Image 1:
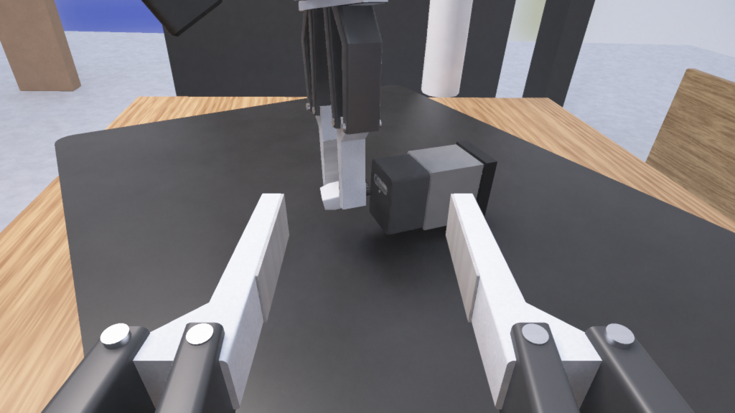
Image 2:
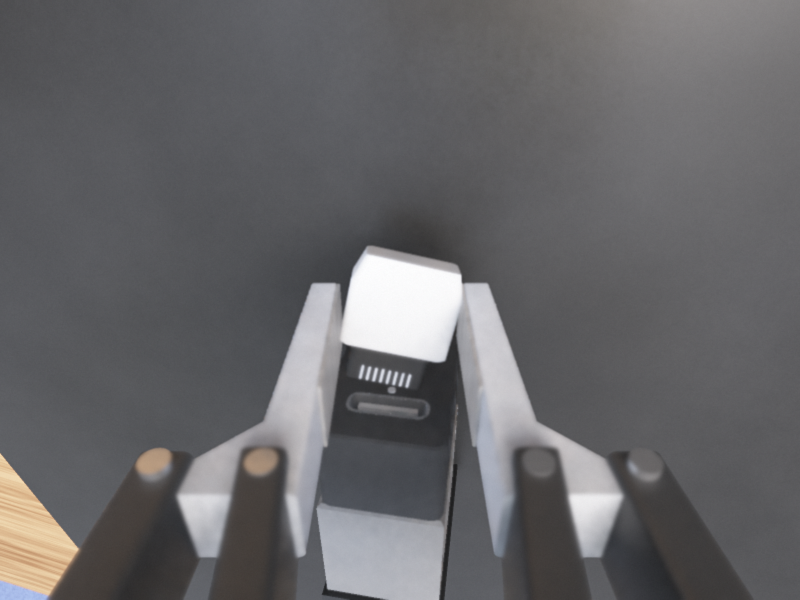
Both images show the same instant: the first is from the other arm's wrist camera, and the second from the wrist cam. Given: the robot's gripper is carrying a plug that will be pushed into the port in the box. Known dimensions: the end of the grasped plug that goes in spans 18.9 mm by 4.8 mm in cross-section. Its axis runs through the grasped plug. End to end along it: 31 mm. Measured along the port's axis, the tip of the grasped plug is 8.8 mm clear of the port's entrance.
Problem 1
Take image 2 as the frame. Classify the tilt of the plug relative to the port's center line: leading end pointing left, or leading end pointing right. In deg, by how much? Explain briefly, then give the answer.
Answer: Leading end at (383, 379)
30 mm back along its center line: (412, 264)
If it were straight, that would be at (380, 272)
The difference has a component of 32.5 px right
At about 4.6 px/mm, that's 32.5 / 4.6 = 7.1 mm
Its back end leans asin(7.1 / 30) = 14° that way, so its leading end points left
So: Left, 14°
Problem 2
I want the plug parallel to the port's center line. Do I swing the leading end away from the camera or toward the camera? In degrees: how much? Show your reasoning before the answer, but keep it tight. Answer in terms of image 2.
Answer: If it were straight, the plug would be seen about 49° from end-on
It's seen about 60° from end-on
Its back end leans 60 - 49 = 11° away from the camera, so its leading end points toward the camera
So: Away, 11°
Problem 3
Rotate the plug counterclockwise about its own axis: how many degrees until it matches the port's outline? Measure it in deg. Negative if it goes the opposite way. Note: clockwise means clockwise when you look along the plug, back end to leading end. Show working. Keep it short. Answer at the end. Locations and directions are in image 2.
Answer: Across its leading end, its midline runs from (344, 371) to (420, 386)
Matched to the port, that would run from (345, 368) to (420, 390)
So it's rolled about 10° counterclockwise
So: -10
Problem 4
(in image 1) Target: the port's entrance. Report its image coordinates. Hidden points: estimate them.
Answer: (380, 184)
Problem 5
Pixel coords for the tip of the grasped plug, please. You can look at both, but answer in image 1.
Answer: (368, 186)
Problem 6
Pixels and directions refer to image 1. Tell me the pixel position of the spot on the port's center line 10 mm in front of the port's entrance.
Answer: (366, 186)
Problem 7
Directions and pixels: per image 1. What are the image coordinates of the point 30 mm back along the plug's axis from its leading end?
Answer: (324, 198)
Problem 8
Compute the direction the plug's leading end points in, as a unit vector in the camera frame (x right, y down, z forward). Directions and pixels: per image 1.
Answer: [0.96, -0.26, 0.06]
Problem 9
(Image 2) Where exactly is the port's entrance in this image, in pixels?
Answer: (387, 405)
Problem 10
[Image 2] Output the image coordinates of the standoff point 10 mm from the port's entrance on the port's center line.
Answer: (387, 375)
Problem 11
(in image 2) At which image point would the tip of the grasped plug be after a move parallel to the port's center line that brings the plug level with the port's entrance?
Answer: (383, 405)
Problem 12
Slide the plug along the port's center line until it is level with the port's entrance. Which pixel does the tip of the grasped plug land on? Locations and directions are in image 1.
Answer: (381, 184)
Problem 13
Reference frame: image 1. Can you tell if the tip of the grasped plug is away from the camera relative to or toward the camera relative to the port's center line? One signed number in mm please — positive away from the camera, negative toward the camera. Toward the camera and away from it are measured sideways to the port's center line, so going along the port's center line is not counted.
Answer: -1.0
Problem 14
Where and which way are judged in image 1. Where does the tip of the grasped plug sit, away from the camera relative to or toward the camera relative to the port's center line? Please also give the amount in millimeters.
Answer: Toward, 1.0 mm
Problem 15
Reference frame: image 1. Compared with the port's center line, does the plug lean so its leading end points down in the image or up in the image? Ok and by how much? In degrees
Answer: Up, 5°
